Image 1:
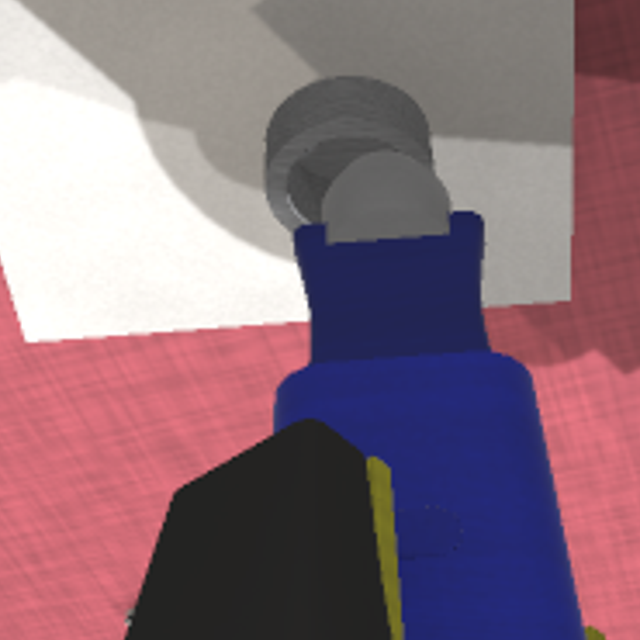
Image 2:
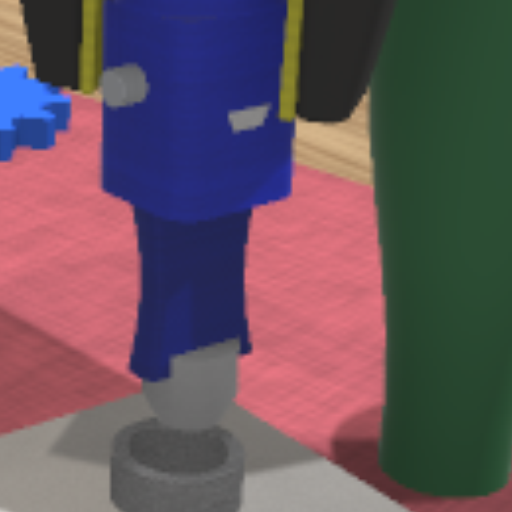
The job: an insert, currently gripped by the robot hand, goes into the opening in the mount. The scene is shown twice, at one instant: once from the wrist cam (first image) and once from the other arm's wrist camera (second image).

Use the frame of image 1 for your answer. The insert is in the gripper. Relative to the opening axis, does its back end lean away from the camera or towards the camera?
towards
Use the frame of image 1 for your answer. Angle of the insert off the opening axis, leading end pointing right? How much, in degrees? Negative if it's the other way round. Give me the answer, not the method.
0
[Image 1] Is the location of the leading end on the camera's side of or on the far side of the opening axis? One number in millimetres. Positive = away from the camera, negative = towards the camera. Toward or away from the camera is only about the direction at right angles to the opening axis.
-2.5
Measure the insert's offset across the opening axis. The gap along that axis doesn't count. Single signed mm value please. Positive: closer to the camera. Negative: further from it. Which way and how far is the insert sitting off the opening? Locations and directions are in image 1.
2.5
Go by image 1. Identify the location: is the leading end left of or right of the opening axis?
right
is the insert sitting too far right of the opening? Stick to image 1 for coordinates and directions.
yes
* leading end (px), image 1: (383, 185)
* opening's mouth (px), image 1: (350, 186)
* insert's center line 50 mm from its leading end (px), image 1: (422, 608)
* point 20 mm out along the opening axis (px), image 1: (358, 324)
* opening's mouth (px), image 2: (178, 448)
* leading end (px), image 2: (188, 416)
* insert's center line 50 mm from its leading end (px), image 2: (198, 80)
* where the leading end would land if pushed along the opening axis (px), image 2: (187, 435)
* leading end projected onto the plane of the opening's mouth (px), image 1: (382, 166)
